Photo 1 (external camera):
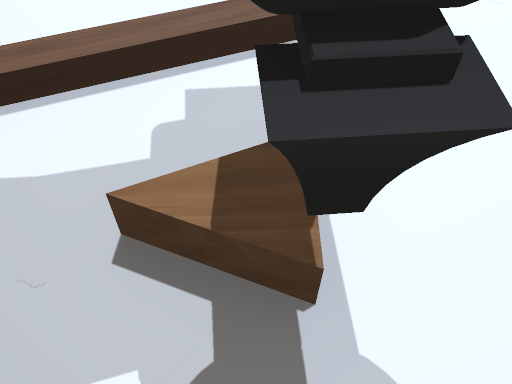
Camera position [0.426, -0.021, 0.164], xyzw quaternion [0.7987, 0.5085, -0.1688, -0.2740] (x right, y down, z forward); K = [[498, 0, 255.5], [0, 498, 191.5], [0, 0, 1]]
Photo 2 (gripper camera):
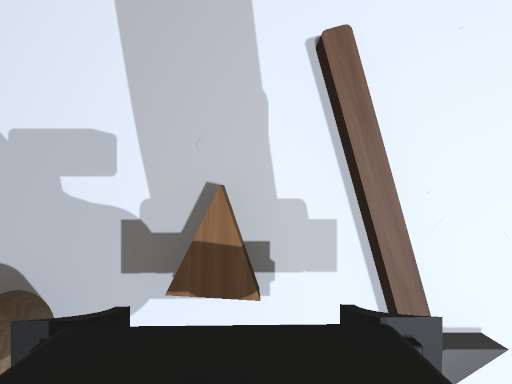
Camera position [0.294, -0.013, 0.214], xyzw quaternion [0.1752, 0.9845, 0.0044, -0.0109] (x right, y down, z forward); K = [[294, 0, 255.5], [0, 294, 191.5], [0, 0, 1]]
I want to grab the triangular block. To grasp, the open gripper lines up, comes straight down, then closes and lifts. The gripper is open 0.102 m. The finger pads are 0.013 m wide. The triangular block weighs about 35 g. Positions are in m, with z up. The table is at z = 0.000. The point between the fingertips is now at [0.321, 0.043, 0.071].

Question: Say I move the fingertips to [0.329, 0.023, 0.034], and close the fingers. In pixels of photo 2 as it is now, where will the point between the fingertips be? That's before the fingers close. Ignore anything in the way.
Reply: [215, 265]

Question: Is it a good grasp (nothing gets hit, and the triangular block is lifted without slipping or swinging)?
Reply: No

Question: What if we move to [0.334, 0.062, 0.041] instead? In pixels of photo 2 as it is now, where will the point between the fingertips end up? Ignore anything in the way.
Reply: [228, 333]

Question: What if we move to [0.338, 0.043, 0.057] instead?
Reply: [206, 318]
